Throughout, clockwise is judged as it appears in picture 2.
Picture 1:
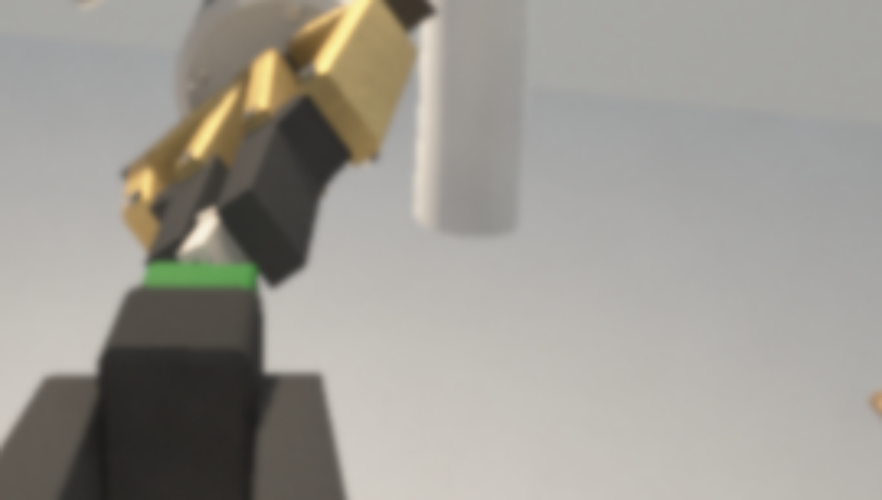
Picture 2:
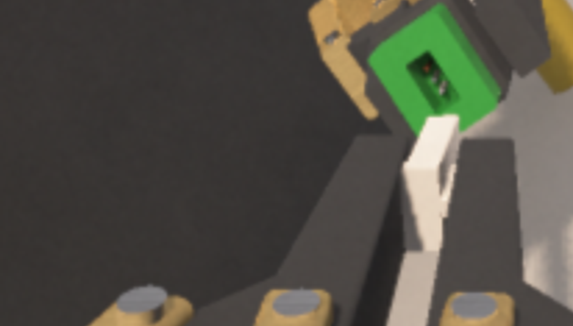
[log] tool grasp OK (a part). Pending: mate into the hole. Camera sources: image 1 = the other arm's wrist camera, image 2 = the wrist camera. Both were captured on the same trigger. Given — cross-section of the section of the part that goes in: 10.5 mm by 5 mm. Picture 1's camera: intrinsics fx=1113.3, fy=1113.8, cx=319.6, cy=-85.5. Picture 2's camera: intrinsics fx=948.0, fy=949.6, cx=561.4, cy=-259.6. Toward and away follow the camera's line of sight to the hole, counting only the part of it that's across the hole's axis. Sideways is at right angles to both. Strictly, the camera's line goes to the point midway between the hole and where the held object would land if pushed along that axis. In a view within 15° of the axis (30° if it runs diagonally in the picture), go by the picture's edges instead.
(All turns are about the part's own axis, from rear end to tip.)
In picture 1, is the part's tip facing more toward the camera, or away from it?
Toward
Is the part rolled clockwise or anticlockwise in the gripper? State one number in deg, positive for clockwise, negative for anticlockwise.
-6
